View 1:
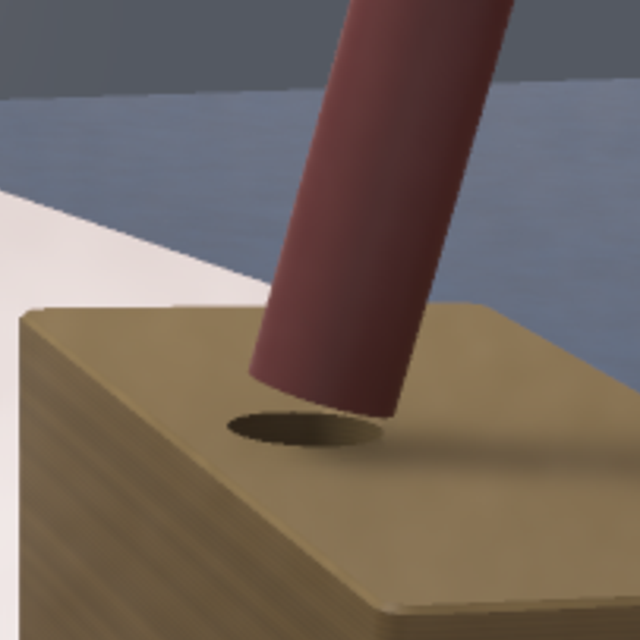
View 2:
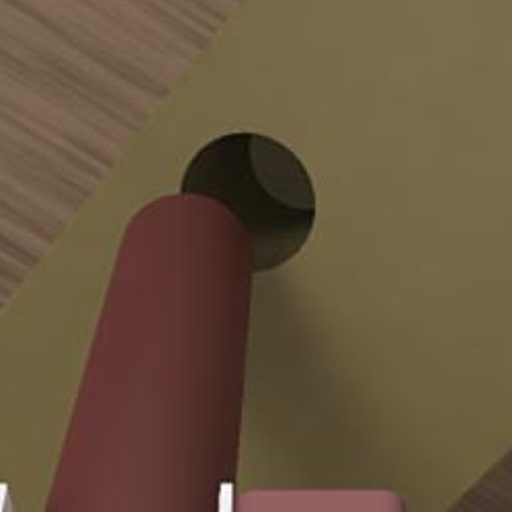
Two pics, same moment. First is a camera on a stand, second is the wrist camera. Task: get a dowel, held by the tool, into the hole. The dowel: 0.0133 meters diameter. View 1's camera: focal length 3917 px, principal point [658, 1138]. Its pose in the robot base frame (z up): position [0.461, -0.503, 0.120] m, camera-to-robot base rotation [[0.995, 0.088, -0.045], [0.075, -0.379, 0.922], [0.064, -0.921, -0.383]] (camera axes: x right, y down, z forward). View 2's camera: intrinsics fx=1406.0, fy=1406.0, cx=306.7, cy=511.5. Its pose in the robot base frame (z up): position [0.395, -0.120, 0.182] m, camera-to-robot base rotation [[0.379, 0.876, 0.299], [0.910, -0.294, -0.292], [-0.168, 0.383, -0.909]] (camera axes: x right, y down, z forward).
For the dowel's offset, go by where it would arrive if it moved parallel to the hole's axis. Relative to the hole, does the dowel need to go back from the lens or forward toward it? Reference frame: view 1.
Back from the lens, 6.8 mm.
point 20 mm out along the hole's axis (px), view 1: [312, 204]
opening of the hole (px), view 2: [247, 203]
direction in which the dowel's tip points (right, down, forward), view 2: [0.00, -0.55, 0.84]
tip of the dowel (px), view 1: [321, 393]

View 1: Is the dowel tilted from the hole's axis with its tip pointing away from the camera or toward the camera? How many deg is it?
toward, 2.8 degrees
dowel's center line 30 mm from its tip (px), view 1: [417, 56]

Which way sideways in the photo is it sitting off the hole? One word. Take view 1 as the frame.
right
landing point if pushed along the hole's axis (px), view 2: [198, 247]
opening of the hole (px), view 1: [305, 428]
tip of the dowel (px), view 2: [187, 257]

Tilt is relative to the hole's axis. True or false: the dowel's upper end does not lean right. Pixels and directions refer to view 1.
false
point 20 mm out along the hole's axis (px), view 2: [200, 245]
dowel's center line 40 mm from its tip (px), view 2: [149, 467]
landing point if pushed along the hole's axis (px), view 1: [319, 446]

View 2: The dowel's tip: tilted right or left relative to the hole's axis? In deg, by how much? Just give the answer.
left, 9.5 degrees
